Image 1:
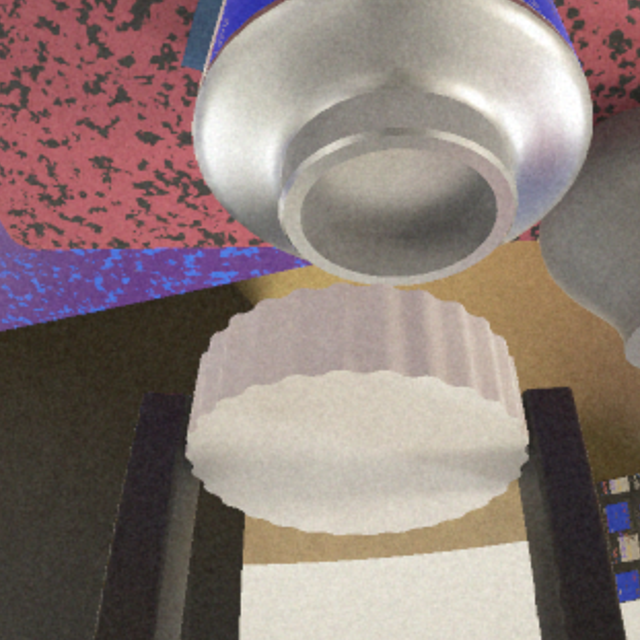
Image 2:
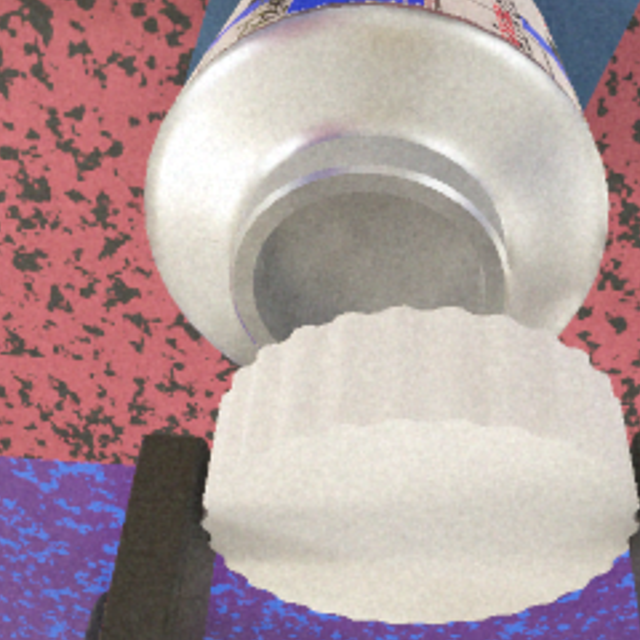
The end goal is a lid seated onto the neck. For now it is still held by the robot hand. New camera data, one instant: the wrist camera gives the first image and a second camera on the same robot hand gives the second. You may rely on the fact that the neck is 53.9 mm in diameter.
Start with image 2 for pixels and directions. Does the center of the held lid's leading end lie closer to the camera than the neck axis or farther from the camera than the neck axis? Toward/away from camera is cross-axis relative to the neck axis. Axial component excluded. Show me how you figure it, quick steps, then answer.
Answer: Image 2: leading end at (420, 443), neck at (368, 294)
Image 1: leading end at (357, 392), neck at (399, 220)
Let g be the gap along the axis, d the offset away from image 2's camera, and s the offset to the right in image 2
s ≈ 9.6 mm
In image 2 it looks 21.5 mm out along the axis: 0.59 g + 0.81 d - 0.04 s = 21.5
In image 1 it looks 32.1 mm out along the axis: 0.77 g - 0.63 d - 0.09 s = 32.1
Solving: g = 40.7 mm, d = -2.6 mm
Answer: closer

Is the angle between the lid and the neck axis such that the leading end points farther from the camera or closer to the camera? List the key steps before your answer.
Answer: Leading end at (420, 443)
10 mm back along its center line: (420, 500)
If it were straight, that would be at (420, 493)
The difference has a component of 7.8 px farther from the camera
At about 4.54 px/mm, that's 7.8 / 4.54 = 1.7 mm
Its rear end leans asin(1.7 / 10) = 10° that way, so its leading end points closer to the camera
Answer: closer

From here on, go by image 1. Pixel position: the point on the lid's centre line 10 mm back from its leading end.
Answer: (357, 437)

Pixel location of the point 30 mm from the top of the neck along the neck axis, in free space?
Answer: (406, 337)

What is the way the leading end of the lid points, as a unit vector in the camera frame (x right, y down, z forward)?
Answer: [-0.01, -0.65, 0.76]

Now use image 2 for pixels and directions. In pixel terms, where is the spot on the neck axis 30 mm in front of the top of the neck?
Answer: (359, 404)

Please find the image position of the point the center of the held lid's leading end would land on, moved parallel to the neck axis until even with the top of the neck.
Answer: (420, 285)

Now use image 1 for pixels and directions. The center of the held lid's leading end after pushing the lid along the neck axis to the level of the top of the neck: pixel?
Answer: (355, 226)
